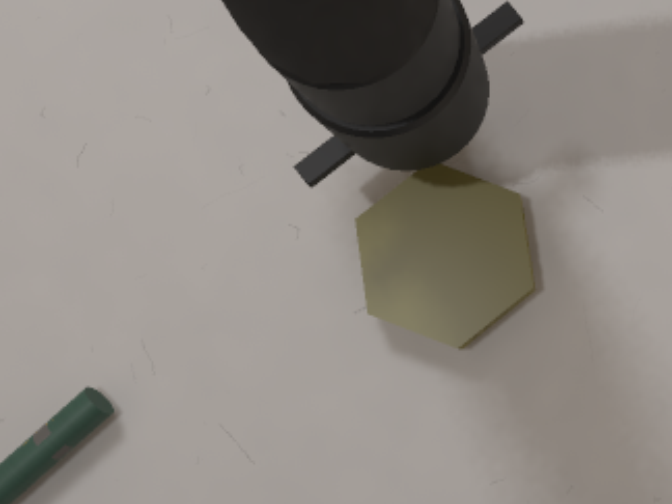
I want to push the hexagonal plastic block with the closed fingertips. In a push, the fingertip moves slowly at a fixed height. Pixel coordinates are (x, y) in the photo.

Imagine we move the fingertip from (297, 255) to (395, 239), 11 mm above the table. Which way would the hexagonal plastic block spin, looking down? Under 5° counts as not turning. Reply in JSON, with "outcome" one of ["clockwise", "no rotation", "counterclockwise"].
{"outcome": "clockwise"}
